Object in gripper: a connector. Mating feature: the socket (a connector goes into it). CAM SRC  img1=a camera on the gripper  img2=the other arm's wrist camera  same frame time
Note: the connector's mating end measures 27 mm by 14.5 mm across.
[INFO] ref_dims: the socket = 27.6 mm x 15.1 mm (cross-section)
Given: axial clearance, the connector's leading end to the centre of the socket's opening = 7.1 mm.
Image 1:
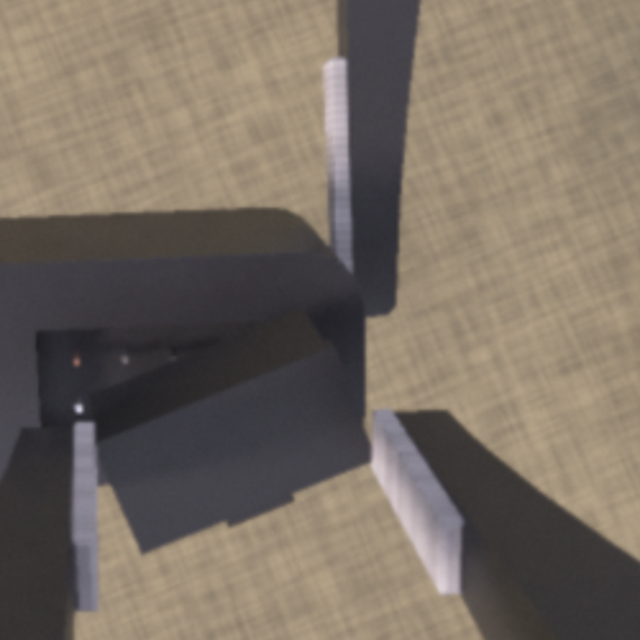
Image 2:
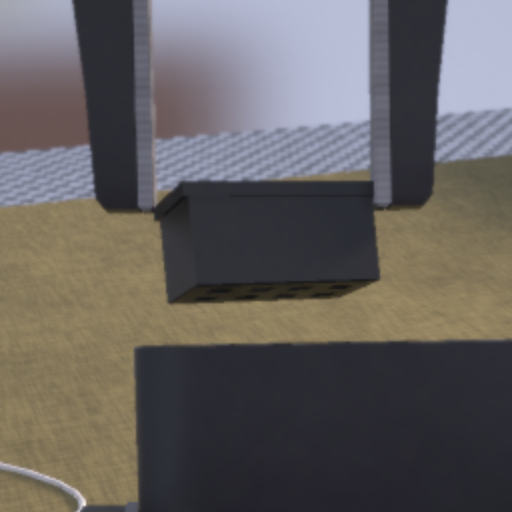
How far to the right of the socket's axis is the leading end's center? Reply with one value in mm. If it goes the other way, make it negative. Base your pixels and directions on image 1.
+7.4
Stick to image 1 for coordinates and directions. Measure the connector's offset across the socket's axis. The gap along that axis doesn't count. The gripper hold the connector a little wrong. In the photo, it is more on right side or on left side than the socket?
Right side
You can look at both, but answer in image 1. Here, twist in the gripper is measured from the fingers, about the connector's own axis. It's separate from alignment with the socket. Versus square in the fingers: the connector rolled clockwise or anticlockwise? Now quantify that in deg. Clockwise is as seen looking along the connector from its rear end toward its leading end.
Anticlockwise, 20°
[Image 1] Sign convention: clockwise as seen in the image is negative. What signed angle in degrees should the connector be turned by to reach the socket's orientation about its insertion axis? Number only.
-20
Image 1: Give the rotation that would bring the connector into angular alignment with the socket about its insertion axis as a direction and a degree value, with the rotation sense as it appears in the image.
clockwise 20 deg
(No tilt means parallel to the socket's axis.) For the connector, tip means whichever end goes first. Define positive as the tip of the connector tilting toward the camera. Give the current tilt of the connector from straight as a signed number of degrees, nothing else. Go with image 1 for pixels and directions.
8
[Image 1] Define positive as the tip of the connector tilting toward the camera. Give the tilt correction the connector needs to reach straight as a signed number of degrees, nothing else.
-8
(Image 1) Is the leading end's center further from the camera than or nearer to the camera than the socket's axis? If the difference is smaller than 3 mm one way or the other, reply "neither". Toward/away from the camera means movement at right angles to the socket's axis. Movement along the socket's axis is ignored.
neither
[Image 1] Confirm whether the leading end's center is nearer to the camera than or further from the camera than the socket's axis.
Further
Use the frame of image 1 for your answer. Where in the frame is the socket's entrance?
(150, 385)
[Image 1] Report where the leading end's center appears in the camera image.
(216, 402)
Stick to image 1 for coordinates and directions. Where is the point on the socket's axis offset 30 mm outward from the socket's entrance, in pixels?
(161, 462)
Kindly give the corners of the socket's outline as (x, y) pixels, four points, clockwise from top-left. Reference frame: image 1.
(35, 331), (261, 321), (263, 439), (41, 449)
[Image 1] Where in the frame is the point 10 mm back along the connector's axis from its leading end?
(230, 437)
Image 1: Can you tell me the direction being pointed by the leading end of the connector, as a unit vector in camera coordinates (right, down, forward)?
[-0.12, -0.36, 0.92]
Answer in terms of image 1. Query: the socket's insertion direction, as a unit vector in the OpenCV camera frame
[-0.04, -0.25, 0.97]
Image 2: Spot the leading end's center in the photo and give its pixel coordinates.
(273, 293)
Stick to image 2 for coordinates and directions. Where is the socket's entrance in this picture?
(327, 342)
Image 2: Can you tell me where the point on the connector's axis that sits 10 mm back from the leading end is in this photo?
(266, 222)
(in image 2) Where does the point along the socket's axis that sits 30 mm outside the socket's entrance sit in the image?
(324, 126)
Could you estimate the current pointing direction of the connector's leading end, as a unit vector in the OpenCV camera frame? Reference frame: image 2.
[0.09, 1.00, -0.02]
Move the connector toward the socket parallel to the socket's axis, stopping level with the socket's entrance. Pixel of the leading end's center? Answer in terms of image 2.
(274, 343)
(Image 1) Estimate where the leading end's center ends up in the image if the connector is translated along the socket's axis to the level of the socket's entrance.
(212, 386)
